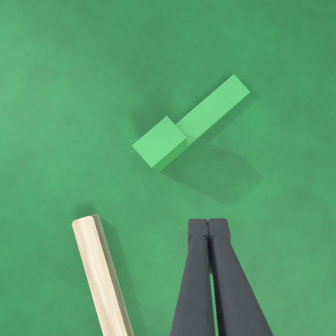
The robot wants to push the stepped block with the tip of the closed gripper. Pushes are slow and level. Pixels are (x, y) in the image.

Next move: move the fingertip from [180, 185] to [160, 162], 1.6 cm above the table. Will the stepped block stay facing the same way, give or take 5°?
No.
